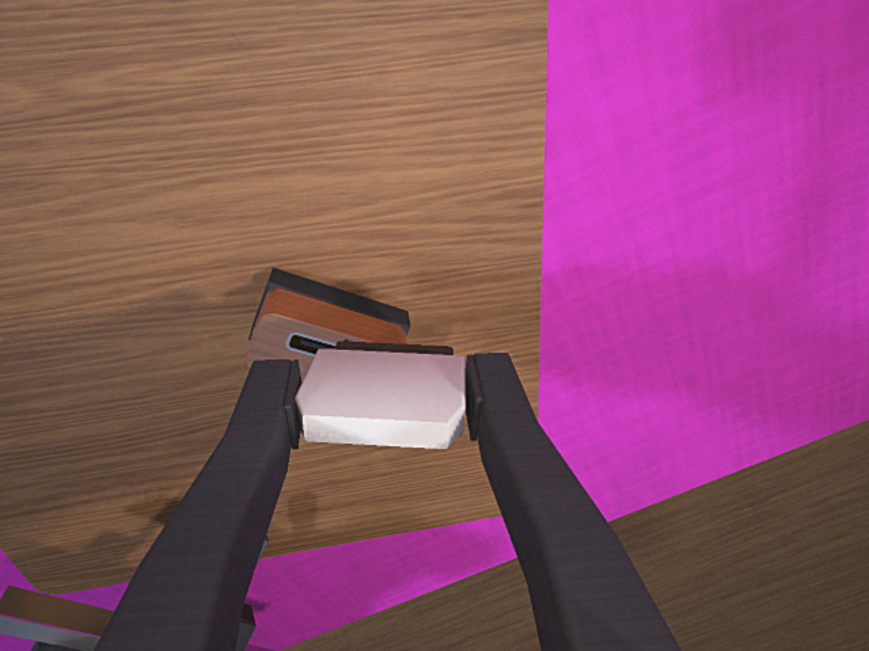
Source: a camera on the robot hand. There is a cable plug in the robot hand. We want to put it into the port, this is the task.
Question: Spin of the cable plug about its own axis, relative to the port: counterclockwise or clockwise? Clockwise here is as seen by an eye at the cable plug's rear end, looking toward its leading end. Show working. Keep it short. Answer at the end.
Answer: Across its leading end, its midline runs from [336, 347] to [453, 353]
Matched to the port, that would run from [340, 327] to [447, 373]
So it's rolled about 24° counterclockwise
Final answer: Counterclockwise
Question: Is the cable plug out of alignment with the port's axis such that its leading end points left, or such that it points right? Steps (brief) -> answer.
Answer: Leading end at [394, 350]
30 mm back along its center line: [379, 416]
If it were straight, that would be at [403, 423]
The difference has a component of 24.0 px left
At about 4.19 px/mm, that's 24.0 / 4.19 = 5.7 mm
Its rear end leans asin(5.7 / 30) = 11° that way, so its leading end points right
Final answer: Right
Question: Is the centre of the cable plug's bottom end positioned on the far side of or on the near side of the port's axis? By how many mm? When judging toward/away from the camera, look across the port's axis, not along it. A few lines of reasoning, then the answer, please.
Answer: Leading end at [394, 350], port at [340, 354]
Gap along the axis ≈ 21.5 mm
Pushed straight in, it lands at [389, 311]
Its miss has a component of 40.2 px to the near side
Scale that way ≈ 2.52 px/mm
Offset = 40.2 / 2.52 = 16.0 mm
Final answer: Near side, 16.0 mm
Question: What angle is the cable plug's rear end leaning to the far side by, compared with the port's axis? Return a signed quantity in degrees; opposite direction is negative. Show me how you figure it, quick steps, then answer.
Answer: If it were straight, the cable plug would be seen about 36° from end-on
It's seen about 32° from end-on
Its rear end leans 36 - 32 = 4° to the near side, so its leading end points to the far side
Final answer: -4
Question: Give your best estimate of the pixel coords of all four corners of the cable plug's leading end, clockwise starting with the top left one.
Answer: [336, 340], [453, 346], [452, 361], [337, 355]
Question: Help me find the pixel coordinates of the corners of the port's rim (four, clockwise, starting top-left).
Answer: [292, 333], [390, 361], [384, 373], [287, 346]
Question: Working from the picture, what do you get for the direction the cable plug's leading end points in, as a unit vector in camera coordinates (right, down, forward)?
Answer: [0.05, -0.44, 0.90]
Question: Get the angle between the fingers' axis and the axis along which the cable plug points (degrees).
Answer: 13°
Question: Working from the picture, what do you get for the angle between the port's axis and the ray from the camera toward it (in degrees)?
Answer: 36°
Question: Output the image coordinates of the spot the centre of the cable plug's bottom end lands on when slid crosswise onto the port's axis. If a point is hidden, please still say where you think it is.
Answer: [339, 396]
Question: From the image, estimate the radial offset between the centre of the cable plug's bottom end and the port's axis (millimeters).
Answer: 23.1 mm
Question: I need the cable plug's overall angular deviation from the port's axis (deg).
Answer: 12°
